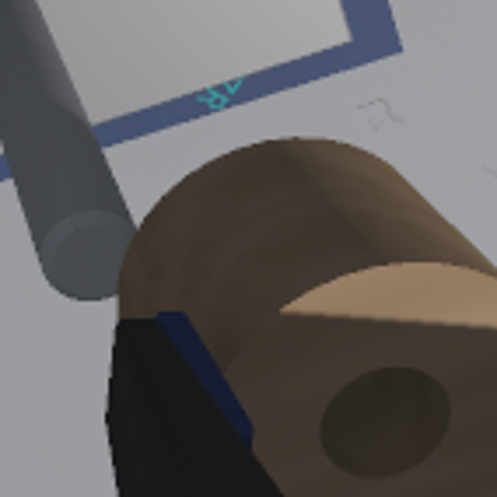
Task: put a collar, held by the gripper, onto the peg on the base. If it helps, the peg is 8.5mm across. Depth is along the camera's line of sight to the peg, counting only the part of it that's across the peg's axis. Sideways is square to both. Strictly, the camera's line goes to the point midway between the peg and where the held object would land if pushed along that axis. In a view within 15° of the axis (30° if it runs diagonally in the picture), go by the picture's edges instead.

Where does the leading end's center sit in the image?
(274, 280)
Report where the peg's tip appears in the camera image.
(93, 261)
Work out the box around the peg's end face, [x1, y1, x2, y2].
[52, 225, 134, 297]
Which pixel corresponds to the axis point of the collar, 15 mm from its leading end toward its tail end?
(358, 388)
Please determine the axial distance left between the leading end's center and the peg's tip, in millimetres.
8.7 mm
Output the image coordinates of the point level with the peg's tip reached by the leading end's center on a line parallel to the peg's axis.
(245, 229)
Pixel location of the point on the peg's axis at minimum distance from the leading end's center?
(113, 313)
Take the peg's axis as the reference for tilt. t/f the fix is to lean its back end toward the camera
true
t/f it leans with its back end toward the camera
false
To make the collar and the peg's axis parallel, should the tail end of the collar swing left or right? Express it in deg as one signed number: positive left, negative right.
+6
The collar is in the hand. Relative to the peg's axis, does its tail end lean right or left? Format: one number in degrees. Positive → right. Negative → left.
+6
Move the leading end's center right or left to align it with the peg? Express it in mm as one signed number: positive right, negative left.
-12.0
